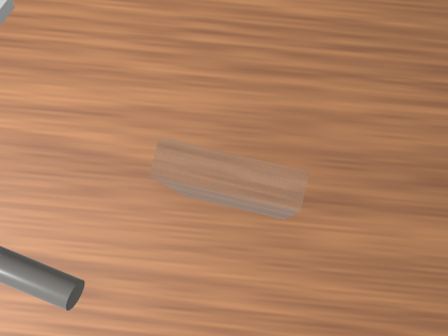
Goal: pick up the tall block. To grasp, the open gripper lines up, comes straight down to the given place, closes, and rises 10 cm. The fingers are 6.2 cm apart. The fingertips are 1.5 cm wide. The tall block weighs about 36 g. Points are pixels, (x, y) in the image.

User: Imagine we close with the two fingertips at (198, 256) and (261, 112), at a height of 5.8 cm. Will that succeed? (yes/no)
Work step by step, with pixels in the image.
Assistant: Way in: clear.
The fingers overlap it by 1.6 cm from their tips.
Width at the pads: 1.7 cm
Once gripped, the pads press on it head-on.
Weight: about 36 g
Center of mass: (233, 186), 0.0 cm horizontally from the middle of where it's gripped
The pads can hold that.
Answer: yes
